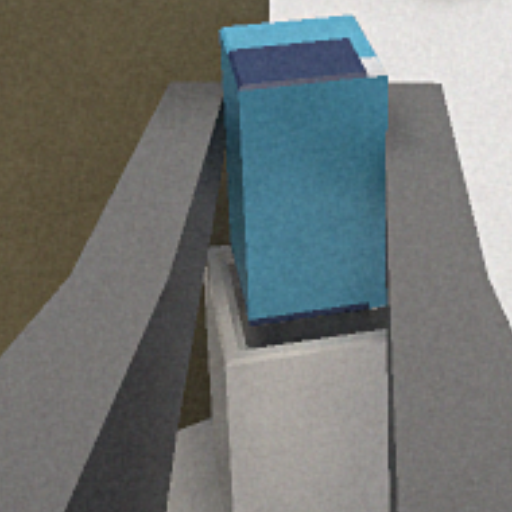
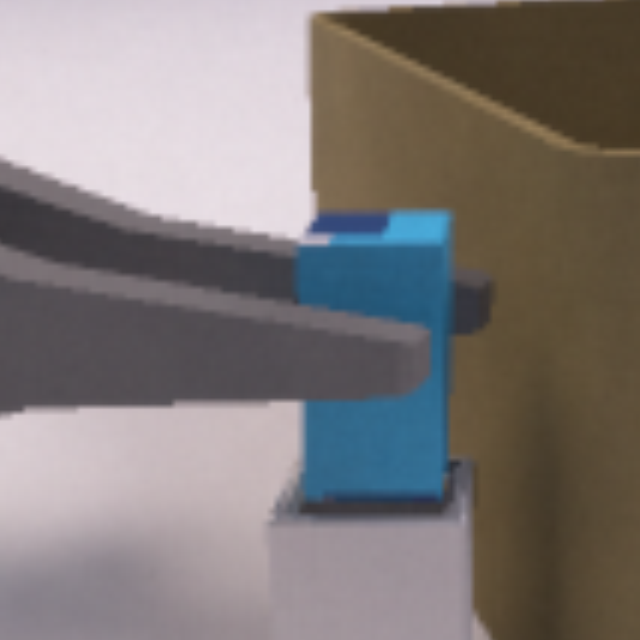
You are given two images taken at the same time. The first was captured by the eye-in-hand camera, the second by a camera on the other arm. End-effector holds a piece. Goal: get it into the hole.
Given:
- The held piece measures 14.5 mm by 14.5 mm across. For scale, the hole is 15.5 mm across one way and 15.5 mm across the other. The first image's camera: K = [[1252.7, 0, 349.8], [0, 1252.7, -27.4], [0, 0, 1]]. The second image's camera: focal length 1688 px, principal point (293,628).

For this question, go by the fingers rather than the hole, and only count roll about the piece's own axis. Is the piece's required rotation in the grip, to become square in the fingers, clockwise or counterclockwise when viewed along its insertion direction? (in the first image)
Clockwise

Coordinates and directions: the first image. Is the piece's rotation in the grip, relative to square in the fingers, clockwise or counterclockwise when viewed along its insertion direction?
Counterclockwise
